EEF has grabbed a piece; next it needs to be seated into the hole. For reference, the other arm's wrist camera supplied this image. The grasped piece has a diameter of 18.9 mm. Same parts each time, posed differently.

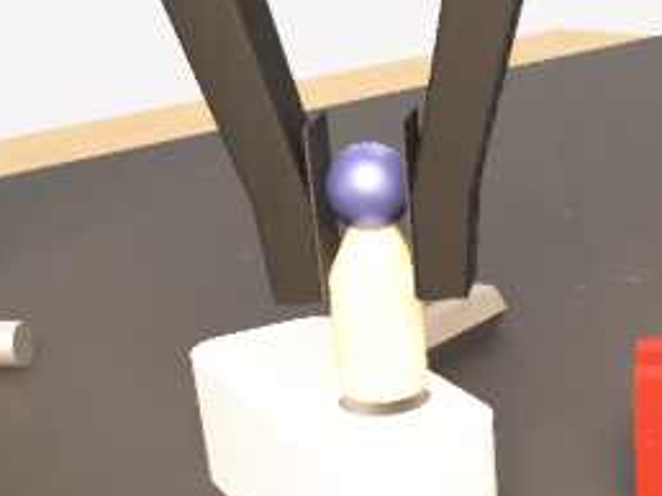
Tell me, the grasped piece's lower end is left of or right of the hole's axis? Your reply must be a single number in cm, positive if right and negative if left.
-0.01
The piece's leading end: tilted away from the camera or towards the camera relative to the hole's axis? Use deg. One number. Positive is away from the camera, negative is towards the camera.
+4
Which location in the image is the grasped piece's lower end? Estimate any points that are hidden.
(383, 383)
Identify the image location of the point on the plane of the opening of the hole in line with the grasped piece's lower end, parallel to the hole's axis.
(384, 399)
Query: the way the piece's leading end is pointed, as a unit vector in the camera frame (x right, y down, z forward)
[0.04, 0.85, 0.52]

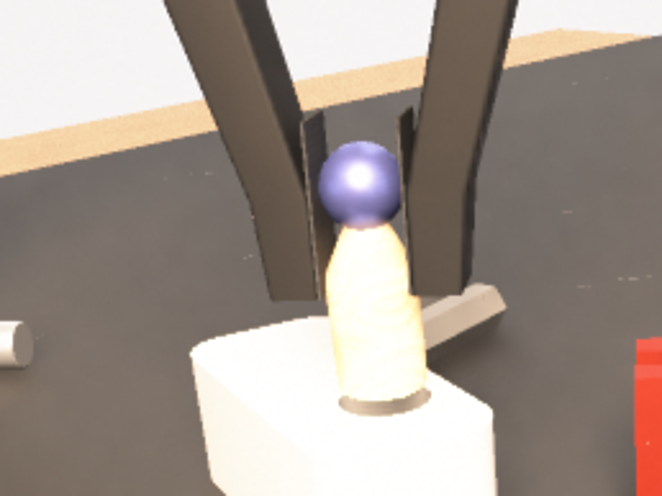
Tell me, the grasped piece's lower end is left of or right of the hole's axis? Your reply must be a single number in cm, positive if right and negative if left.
-0.01
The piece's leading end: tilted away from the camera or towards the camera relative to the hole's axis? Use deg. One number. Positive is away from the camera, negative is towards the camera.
+4
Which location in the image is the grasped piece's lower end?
(382, 382)
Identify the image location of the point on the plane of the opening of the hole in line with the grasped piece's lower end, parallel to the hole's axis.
(384, 399)
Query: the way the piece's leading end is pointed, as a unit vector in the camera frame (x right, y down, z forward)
[0.07, 0.85, 0.52]

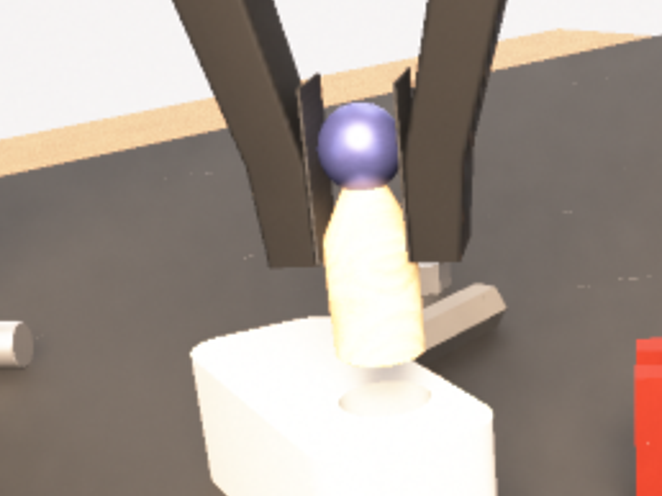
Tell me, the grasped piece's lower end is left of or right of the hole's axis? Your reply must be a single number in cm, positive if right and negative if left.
0.00
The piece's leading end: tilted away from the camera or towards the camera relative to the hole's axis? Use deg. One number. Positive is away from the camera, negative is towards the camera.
0
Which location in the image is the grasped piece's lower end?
(380, 352)
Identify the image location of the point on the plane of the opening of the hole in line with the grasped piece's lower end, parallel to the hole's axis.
(384, 398)
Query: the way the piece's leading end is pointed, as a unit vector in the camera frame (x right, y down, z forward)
[0.07, 0.88, 0.46]

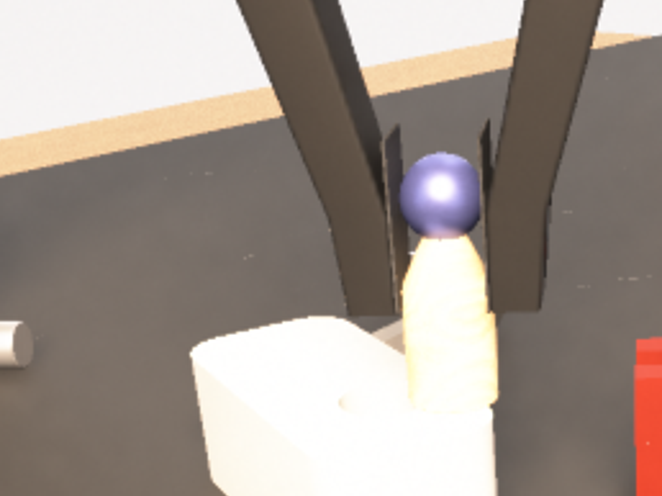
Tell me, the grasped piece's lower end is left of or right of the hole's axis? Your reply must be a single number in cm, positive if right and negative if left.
+1.45
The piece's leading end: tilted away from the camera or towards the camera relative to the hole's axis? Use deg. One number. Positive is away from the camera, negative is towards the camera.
0
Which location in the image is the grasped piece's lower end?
(453, 398)
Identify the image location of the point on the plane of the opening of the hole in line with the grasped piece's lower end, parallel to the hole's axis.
(453, 399)
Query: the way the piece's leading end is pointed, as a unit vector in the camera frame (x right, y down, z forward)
[0.06, 0.89, 0.45]

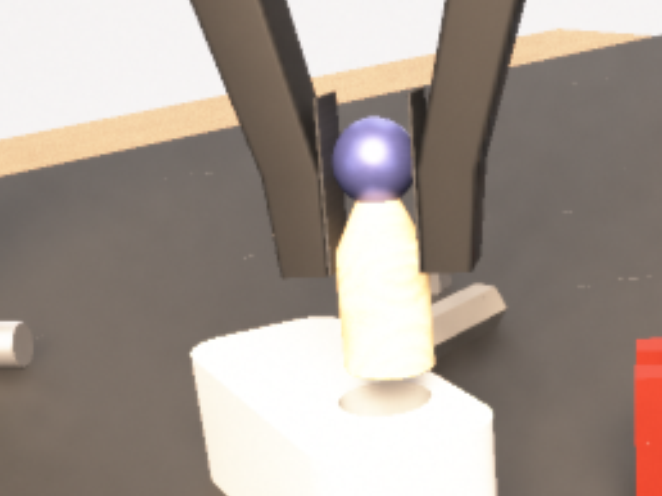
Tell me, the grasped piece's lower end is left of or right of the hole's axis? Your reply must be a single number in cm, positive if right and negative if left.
+0.16
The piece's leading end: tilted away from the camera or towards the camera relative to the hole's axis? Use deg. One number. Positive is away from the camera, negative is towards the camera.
-5
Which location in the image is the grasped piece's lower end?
(389, 368)
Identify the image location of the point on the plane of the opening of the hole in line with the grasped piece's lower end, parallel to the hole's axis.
(392, 399)
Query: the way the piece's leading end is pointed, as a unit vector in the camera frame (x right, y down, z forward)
[0.05, 0.92, 0.38]

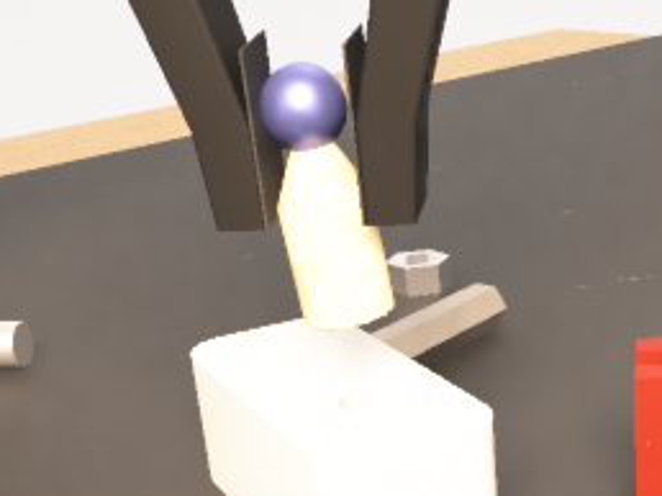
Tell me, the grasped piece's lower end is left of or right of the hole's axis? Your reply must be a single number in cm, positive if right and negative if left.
-0.55
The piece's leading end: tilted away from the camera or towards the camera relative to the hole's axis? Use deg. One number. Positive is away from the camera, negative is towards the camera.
-1
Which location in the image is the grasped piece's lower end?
(350, 313)
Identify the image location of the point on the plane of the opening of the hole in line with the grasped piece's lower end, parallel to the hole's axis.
(359, 398)
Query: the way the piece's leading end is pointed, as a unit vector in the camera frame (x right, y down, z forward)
[0.18, 0.87, 0.45]

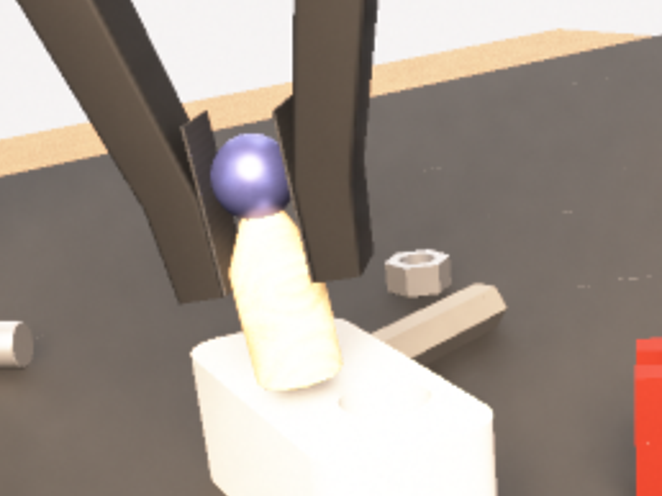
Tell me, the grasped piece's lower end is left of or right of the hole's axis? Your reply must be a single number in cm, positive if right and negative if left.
-1.73
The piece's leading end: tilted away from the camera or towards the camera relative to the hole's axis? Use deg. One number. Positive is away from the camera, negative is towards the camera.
-2
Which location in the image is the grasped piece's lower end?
(300, 374)
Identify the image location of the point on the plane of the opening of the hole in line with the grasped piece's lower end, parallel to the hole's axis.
(303, 398)
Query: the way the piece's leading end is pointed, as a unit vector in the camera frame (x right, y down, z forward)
[0.18, 0.88, 0.43]

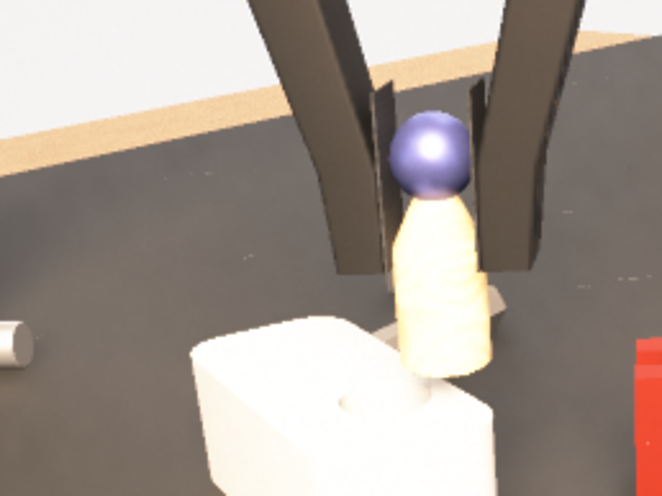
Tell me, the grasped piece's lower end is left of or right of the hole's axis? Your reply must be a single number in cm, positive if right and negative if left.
+1.35
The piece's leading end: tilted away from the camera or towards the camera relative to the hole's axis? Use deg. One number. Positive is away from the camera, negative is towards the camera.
+2
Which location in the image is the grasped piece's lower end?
(446, 360)
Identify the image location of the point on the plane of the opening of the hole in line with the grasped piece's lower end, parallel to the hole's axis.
(448, 398)
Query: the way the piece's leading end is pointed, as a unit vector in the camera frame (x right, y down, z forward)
[0.06, 0.87, 0.49]
